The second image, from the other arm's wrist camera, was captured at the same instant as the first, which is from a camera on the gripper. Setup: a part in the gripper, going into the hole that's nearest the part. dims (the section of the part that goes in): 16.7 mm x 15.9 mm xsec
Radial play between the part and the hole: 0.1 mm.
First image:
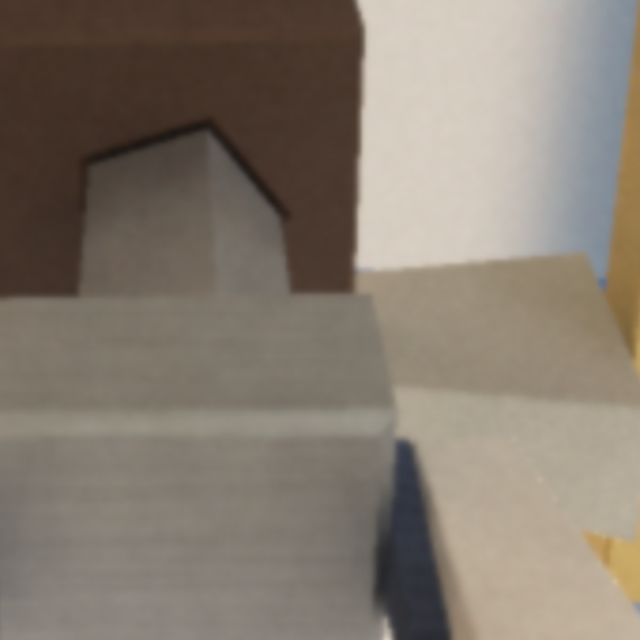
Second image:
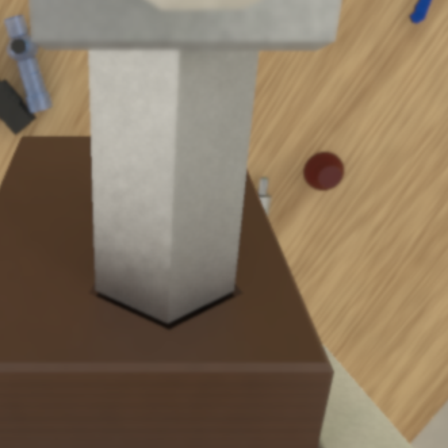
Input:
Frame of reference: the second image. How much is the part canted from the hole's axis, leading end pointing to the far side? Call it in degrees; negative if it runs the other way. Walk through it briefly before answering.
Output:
If it were straight, the part would be seen about 55° from end-on
It's seen about 55° from end-on
Its tail end leans 55 - 55 = 0°
=> 0
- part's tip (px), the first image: [175, 218]
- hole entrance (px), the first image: [175, 216]
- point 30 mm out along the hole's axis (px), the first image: [178, 430]
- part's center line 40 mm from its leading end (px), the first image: [182, 530]
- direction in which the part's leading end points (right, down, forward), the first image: [0.02, -0.43, 0.90]
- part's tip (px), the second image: [163, 277]
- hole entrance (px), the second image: [164, 278]
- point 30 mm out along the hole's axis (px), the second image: [173, 35]
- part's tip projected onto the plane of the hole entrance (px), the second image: [163, 278]
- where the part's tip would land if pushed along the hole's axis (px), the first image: [175, 217]
